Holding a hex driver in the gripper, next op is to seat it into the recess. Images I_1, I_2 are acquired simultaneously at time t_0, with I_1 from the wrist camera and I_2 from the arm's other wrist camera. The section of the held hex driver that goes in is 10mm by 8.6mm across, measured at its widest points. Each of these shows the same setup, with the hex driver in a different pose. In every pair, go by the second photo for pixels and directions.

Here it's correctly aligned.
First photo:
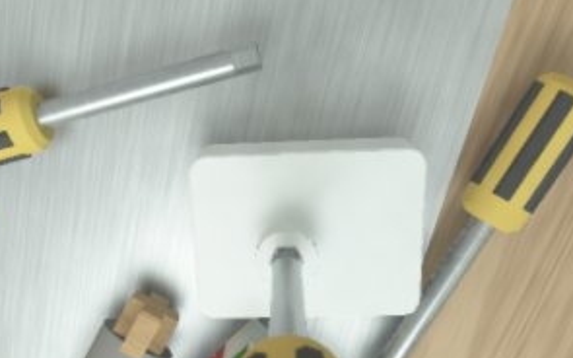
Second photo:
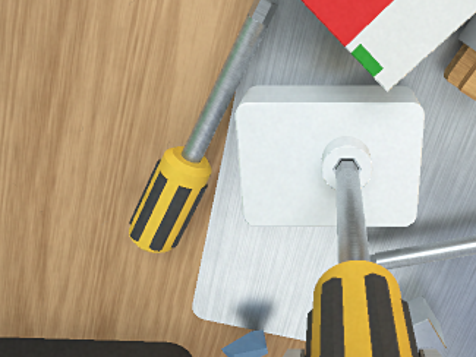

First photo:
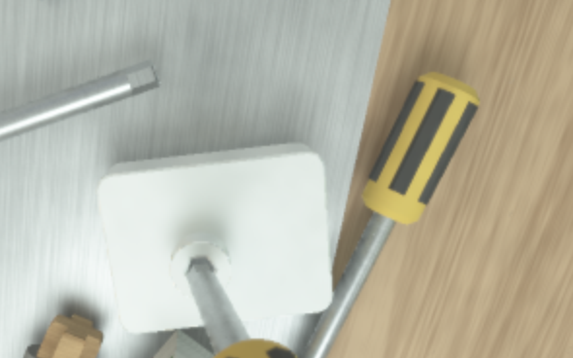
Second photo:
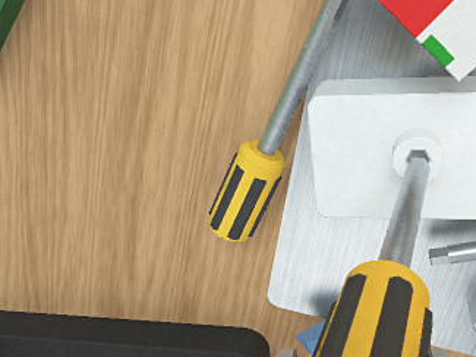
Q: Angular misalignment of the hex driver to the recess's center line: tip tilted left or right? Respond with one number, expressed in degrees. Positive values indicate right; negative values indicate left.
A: 7.7
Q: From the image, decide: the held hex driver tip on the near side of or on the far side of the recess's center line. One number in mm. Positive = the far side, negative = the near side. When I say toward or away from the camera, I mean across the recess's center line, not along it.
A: 0.0
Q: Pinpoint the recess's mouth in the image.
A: x=418, y=161
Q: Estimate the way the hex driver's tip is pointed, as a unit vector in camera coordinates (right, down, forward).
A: [0.25, -0.42, 0.87]
